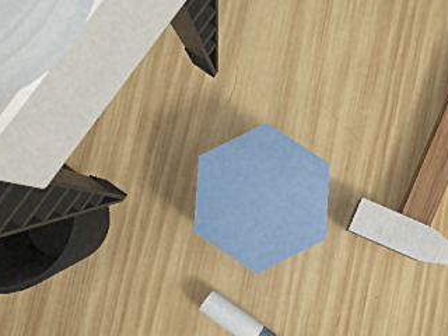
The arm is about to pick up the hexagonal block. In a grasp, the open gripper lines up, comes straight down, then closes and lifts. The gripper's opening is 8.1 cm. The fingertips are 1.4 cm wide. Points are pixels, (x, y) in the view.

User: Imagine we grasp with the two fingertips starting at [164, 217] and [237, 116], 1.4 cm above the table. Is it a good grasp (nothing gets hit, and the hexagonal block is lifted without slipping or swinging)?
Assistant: No
